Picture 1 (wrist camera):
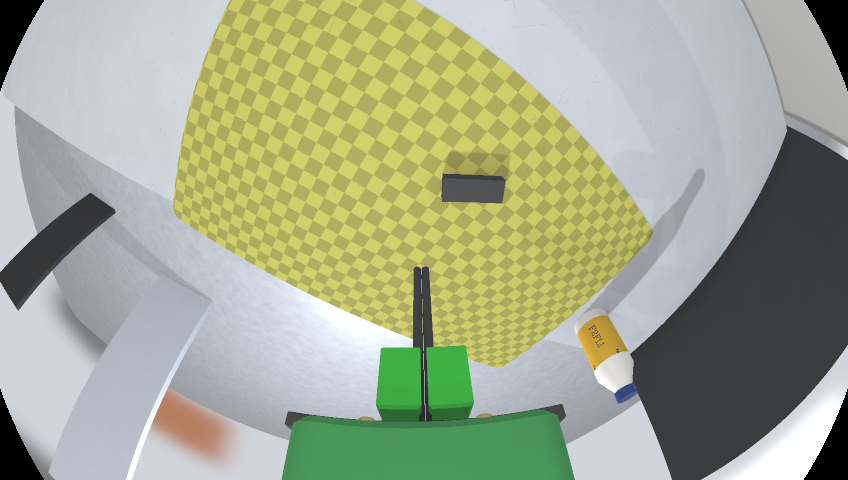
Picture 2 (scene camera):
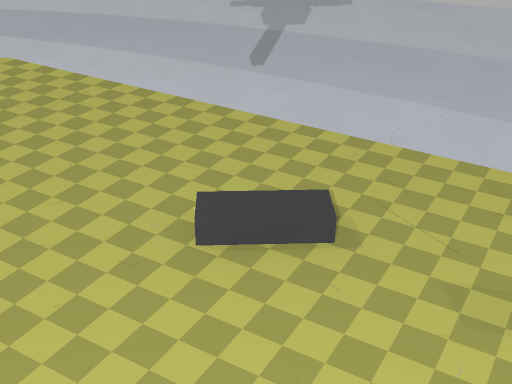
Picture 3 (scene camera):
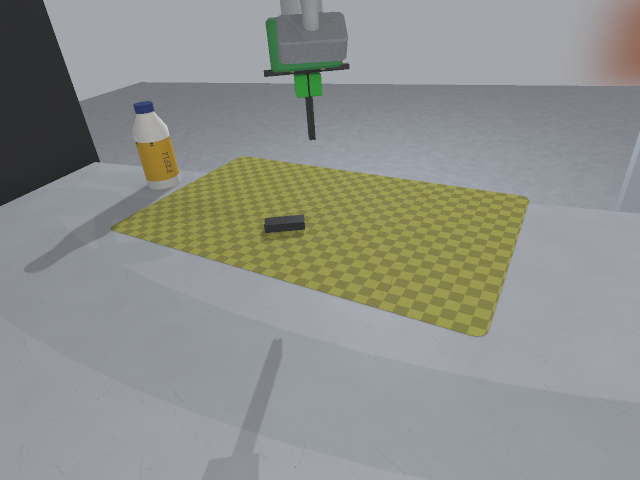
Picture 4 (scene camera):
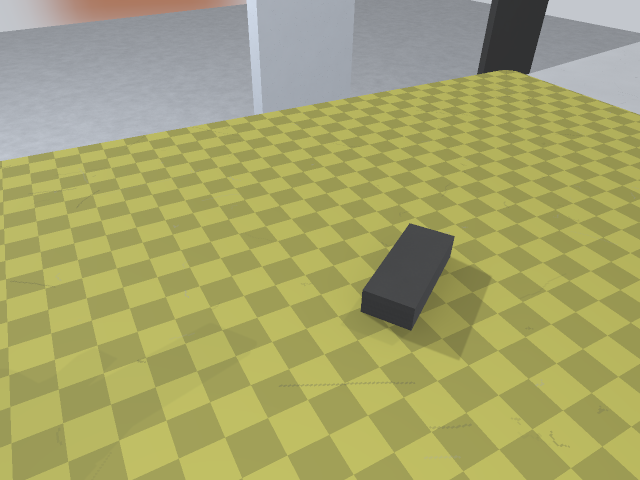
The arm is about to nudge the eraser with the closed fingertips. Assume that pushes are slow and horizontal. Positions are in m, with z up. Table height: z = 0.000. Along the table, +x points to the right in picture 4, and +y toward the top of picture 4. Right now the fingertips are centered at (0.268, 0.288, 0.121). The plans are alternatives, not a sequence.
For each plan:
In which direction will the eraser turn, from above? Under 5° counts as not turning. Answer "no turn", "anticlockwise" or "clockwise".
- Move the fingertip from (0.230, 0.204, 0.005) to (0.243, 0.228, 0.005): no turn
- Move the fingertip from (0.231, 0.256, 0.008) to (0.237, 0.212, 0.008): anticlockwise
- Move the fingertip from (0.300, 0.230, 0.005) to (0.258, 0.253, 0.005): anticlockwise
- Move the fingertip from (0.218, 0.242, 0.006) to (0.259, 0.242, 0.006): anticlockwise
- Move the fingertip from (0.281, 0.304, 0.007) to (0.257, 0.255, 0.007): no turn
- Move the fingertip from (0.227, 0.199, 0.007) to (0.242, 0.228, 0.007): no turn
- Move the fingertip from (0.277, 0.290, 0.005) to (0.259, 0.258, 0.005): no turn
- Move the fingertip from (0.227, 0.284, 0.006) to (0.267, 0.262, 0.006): clockwise
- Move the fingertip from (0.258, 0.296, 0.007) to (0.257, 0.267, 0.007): no turn
